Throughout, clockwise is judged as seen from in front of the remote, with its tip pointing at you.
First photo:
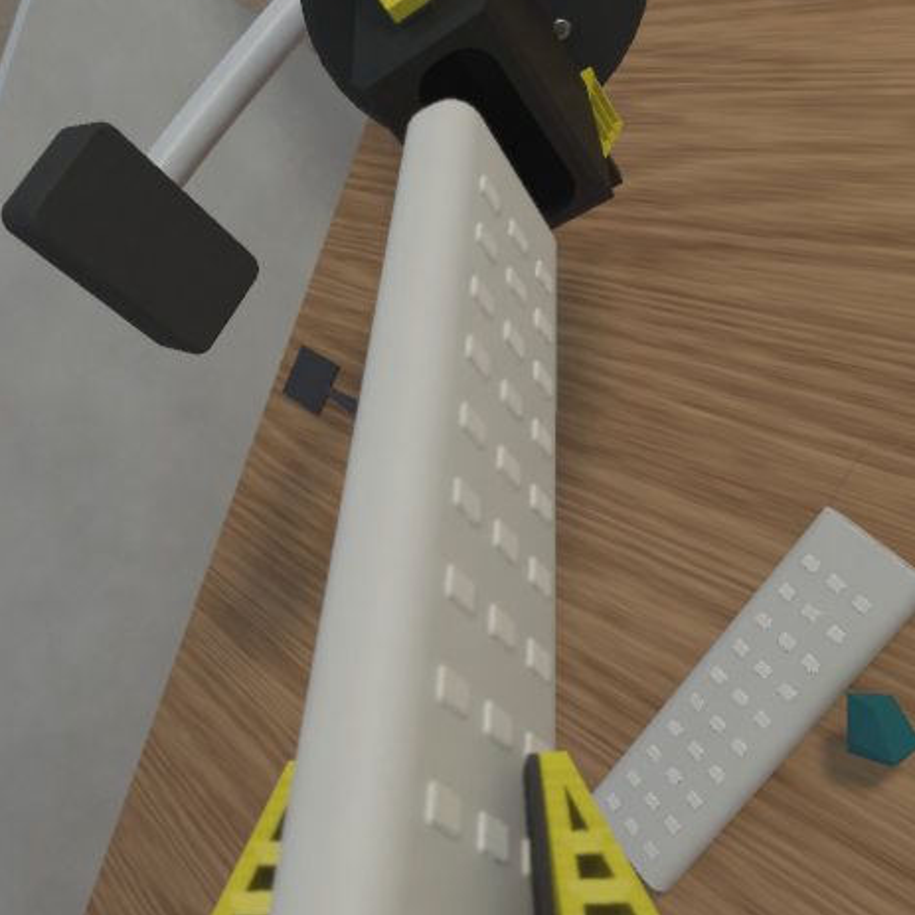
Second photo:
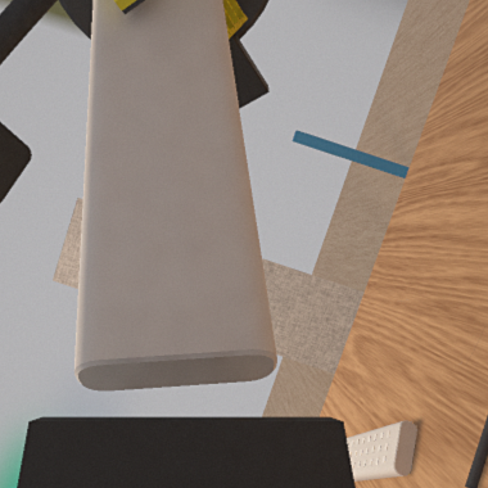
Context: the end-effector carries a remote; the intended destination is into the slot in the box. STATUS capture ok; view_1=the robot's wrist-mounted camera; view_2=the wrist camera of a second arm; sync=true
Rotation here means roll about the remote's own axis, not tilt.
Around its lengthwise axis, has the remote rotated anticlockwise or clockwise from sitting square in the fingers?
clockwise
